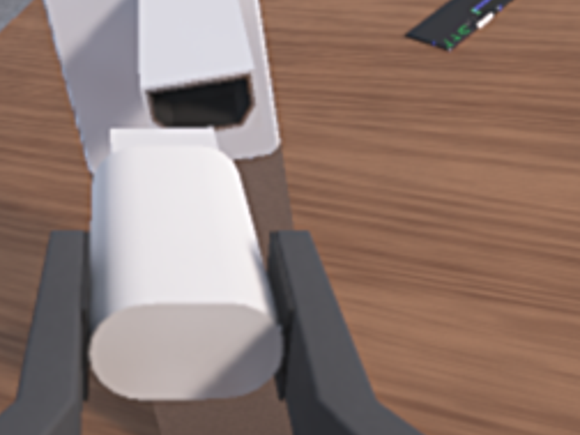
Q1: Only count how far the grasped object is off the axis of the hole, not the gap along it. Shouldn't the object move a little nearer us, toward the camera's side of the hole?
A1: Yes

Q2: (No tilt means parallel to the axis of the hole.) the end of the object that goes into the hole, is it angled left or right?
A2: left

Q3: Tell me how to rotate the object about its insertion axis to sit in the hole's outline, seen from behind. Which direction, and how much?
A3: Counterclockwise, 12 degrees

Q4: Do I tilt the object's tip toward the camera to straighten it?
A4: Yes.

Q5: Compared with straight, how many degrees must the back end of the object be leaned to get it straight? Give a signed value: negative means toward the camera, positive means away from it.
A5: +6°

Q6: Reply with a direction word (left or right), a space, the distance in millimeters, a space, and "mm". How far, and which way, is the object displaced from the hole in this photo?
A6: left 8.9 mm

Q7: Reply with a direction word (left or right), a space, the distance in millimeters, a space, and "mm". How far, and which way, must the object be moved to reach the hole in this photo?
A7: right 8.9 mm

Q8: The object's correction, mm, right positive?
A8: 8.9 mm
